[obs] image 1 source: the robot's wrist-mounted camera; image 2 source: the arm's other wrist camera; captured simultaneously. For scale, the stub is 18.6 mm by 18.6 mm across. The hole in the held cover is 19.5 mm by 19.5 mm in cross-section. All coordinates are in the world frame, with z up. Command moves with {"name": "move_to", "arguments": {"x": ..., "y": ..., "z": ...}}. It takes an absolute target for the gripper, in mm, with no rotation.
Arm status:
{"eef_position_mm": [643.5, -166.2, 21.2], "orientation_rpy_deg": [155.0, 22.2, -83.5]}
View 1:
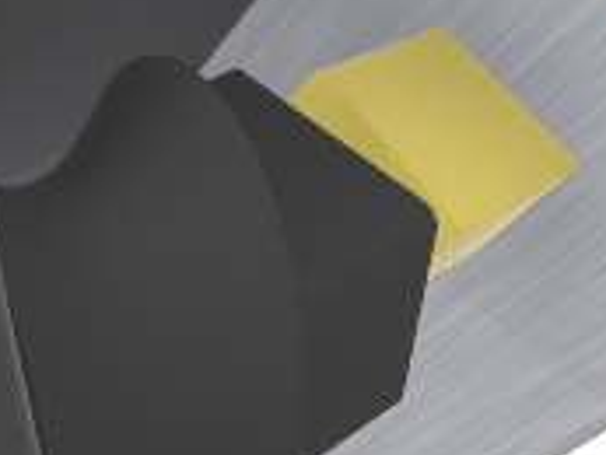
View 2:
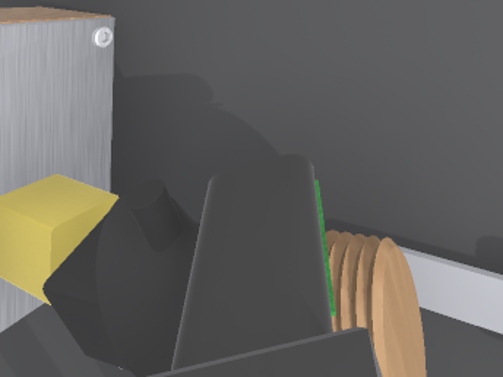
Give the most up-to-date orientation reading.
[155.0, 22.2, -83.5]
